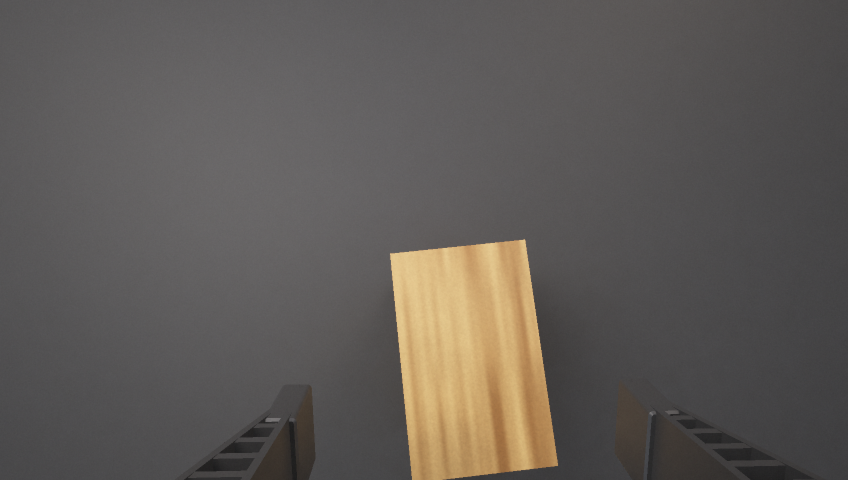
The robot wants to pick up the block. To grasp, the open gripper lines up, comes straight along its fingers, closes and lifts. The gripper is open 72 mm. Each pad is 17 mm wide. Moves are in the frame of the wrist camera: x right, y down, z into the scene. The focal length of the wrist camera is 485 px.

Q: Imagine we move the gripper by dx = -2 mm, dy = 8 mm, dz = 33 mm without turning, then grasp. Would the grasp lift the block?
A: Yes.

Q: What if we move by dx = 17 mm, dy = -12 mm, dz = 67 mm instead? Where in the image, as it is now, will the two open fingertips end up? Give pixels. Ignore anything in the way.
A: [399, 324] and [590, 321]

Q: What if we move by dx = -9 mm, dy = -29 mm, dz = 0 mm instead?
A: [278, 299] and [580, 295]

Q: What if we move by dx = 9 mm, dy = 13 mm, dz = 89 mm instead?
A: [382, 373] and [553, 370]
